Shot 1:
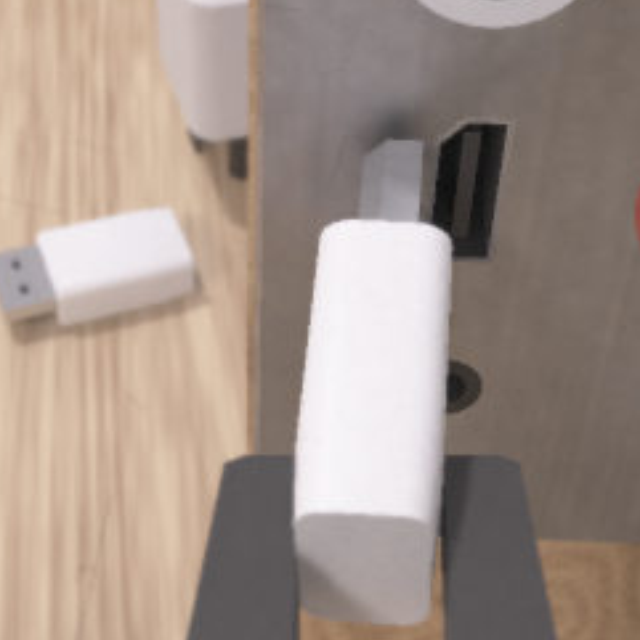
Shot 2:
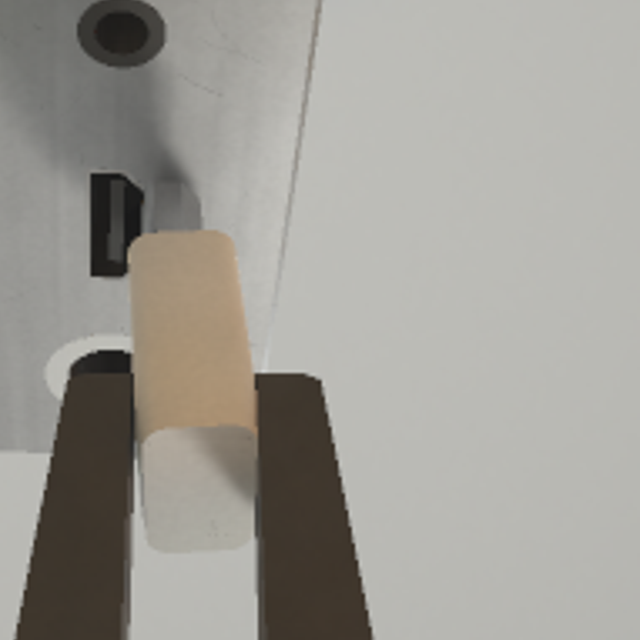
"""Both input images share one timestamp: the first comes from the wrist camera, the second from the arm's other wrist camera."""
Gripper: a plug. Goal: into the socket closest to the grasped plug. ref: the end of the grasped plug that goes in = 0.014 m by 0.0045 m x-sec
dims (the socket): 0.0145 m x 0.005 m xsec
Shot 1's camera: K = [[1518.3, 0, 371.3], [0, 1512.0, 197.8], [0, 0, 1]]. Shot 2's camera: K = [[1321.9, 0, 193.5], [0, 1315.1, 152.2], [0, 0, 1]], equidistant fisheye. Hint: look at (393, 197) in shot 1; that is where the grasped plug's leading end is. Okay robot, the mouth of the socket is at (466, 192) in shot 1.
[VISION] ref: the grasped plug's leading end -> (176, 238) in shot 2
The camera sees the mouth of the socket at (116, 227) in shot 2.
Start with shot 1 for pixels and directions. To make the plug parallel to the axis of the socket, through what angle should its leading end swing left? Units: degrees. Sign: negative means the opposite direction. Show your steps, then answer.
Leading end at (393, 197)
30 mm back along its center line: (366, 537)
If it were straight, that would be at (397, 507)
The difference has a component of 34.0 px left
At about 15.26 px/mm, that's 34.0 / 15.26 = 2.2 mm
Its back end leans asin(2.2 / 30) = 4° that way, so its leading end points right
Answer: 4
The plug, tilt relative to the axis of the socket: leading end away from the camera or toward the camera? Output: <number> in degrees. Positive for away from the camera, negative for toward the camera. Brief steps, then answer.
If it were straight, the plug would be seen about 42° from end-on
It's seen about 49° from end-on
Its back end leans 49 - 42 = 7° away from the camera, so its leading end points toward the camera
Answer: -7
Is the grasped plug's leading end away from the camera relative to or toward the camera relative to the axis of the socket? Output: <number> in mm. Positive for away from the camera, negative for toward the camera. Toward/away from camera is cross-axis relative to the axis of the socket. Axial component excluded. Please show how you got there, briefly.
Shot 1: leading end at (393, 197), socket at (466, 192)
Shot 2: leading end at (176, 238), socket at (116, 227)
Let g be the gap along the axis, d the offset away from shot 1's camera, and s the offset to the right in shot 1
s ≈ -5.8 mm
In shot 1 it looks 0.0 mm out along the axis: 0.67 g + 0.74 d + 0.03 s = 0.0
In shot 2 it looks 0.7 mm out along the axis: 0.71 g - 0.69 d + 0.1 s = 0.7
Solving: g = 1.1 mm, d = -0.7 mm
Answer: -0.7
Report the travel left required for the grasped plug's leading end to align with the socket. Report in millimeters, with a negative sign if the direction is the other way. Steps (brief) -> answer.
Leading end at (393, 197), socket at (466, 192)
Gap along the axis ≈ 1.0 mm
Pushed straight in, it lands at (393, 188)
Its miss has a component of 72.9 px left
Scale that way ≈ 12.54 px/mm
Offset = 72.9 / 12.54 = 5.8 mm
Answer: -5.8
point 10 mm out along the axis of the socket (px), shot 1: (472, 281)
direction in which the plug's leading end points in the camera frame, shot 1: [0.07, -0.76, 0.65]
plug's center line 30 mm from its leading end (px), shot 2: (197, 470)
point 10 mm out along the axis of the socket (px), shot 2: (112, 304)
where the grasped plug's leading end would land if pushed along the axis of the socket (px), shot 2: (176, 230)
